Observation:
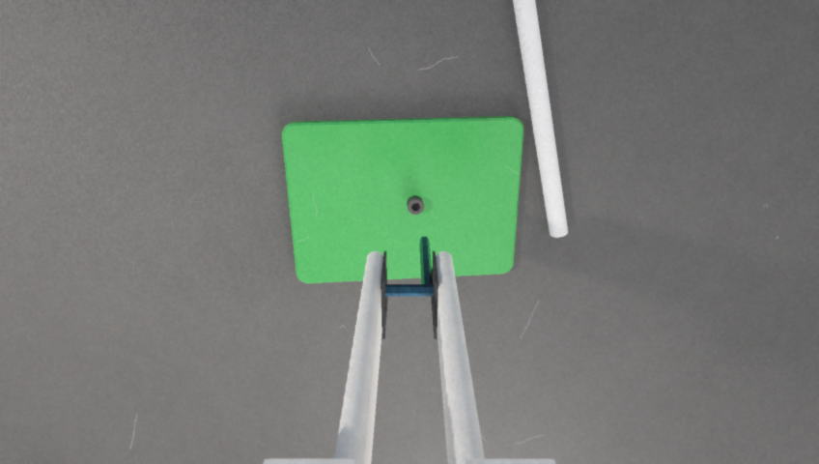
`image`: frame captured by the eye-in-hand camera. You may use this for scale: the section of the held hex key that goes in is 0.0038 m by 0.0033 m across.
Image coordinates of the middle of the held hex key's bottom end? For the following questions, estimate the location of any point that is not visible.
[424, 239]

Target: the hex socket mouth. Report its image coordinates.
[415, 207]

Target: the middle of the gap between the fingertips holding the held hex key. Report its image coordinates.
[409, 276]

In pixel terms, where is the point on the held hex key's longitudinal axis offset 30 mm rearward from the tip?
[426, 278]

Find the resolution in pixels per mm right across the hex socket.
2.2

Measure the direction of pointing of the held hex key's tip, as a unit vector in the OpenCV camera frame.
[0.00, -0.41, 0.91]

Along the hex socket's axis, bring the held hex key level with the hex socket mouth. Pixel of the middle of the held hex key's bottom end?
[413, 200]

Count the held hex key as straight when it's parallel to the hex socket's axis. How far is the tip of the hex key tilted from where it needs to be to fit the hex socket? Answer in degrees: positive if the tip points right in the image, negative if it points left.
+5°

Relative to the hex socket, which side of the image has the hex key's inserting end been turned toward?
Right

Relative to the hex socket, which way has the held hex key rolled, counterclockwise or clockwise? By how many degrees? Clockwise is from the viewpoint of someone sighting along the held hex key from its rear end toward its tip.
Hard to tell from this view: probably between 11° clockwise and 20° counterclockwise. A closer look or another angle would help.

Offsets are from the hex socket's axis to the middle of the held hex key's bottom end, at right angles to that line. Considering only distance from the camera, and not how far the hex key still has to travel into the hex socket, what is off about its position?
It is too close to the camera

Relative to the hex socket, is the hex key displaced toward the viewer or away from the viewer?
Toward the viewer

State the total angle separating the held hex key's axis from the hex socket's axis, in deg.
5°
